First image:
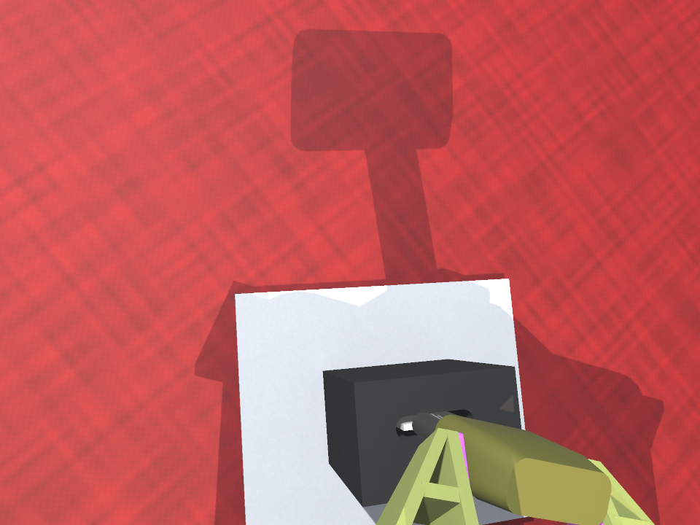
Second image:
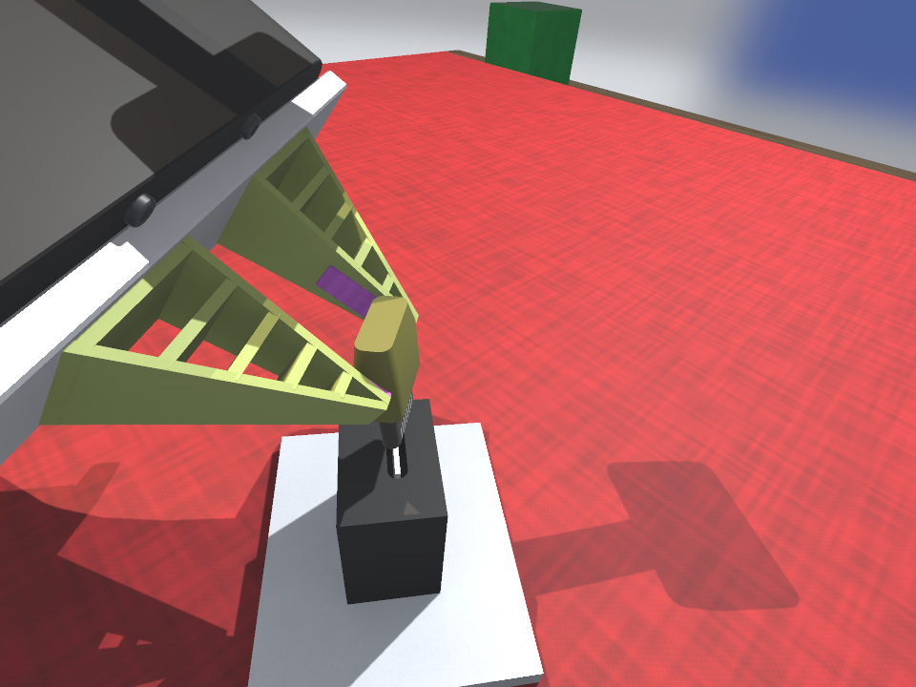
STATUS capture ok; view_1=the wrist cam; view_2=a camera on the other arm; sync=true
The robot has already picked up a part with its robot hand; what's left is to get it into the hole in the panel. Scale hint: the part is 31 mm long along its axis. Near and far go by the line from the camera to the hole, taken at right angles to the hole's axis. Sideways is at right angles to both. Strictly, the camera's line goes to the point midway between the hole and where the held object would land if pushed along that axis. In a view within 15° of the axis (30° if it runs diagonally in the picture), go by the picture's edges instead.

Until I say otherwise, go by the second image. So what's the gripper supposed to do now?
Tilt the part's back end 5.8° right and 3.9° away from the camera, pivoting on its tip. Twist it 17.8° counterclockwise, as seen from its back end. Move the part 0.7 mm left and 0.8 mm toward the camera. Then guide it straight in.
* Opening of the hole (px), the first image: (435, 424)
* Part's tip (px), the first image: (451, 429)
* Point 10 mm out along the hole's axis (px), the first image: (455, 433)
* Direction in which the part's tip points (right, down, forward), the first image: [-0.30, 0.03, 0.95]
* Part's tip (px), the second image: (398, 420)
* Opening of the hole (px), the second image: (396, 449)
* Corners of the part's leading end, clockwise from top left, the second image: (398, 393), (415, 394), (399, 450), (380, 448)
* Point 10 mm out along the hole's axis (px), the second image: (395, 422)
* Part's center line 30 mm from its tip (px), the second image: (382, 325)
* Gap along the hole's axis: 9.7 mm
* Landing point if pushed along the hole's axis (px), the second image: (398, 447)
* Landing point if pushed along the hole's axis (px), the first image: (431, 421)
